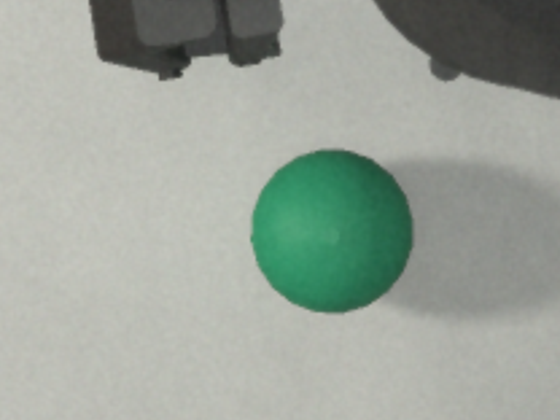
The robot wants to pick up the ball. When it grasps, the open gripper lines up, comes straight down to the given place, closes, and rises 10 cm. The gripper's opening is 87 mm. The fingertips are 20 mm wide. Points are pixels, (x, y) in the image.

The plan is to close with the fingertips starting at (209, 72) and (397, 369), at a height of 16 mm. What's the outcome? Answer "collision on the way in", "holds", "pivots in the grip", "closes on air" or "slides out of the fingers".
holds
